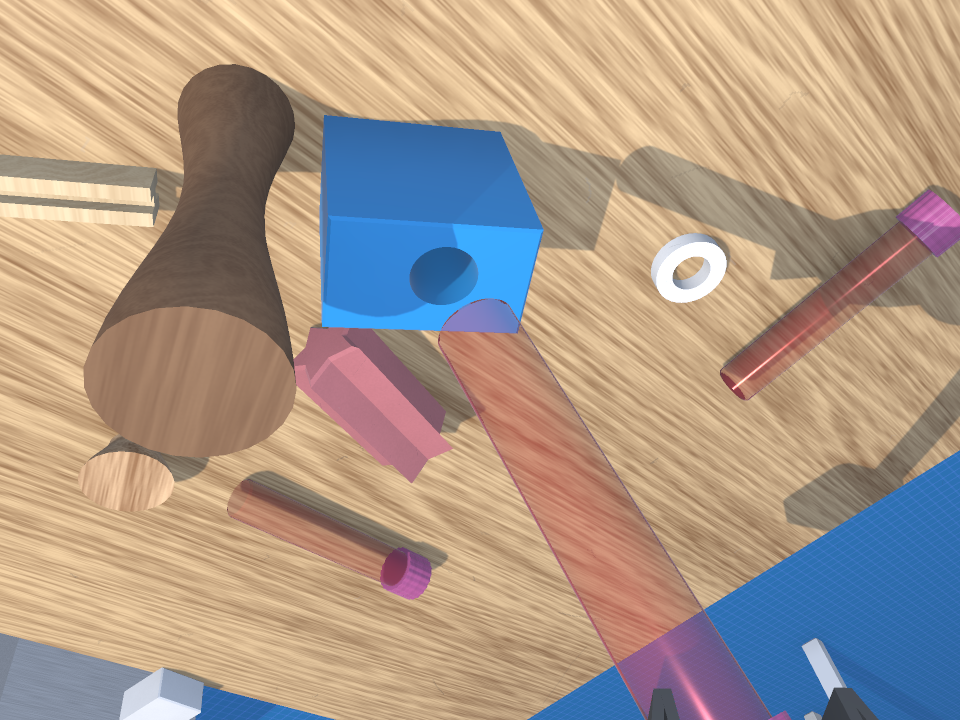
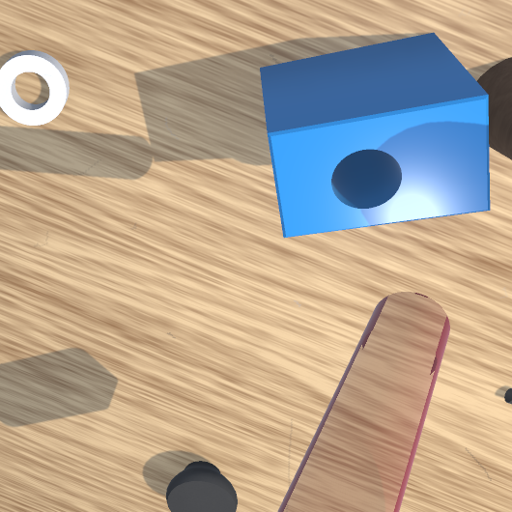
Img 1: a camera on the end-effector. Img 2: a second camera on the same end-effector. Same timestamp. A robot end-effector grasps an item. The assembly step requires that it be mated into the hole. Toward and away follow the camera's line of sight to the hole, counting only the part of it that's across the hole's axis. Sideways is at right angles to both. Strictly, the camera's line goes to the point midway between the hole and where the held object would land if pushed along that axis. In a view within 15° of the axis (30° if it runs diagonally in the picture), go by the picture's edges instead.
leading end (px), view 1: (473, 324)
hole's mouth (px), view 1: (444, 276)
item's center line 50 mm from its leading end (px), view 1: (597, 532)
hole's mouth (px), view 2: (366, 179)
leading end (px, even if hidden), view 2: (410, 322)
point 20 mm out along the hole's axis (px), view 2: (378, 213)
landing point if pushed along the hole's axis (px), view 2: (379, 232)
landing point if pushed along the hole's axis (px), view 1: (445, 217)
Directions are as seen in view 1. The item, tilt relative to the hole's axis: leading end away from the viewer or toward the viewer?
toward
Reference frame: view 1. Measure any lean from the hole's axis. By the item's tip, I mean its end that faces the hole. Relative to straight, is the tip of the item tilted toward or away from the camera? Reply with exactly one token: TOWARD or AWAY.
TOWARD
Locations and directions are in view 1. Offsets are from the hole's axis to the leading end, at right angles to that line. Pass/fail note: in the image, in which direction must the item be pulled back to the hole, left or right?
Left
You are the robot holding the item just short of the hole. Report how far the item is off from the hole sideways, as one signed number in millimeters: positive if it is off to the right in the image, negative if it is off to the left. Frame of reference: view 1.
+4 mm
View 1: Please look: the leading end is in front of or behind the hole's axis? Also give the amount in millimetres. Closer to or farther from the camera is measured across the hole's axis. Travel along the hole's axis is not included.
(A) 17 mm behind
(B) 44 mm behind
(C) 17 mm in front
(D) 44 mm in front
C
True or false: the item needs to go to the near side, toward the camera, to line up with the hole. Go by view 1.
False
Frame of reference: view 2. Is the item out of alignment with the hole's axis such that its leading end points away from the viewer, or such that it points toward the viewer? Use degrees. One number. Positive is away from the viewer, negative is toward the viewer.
14
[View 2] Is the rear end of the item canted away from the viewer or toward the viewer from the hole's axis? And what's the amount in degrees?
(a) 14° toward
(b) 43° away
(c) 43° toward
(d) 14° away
a
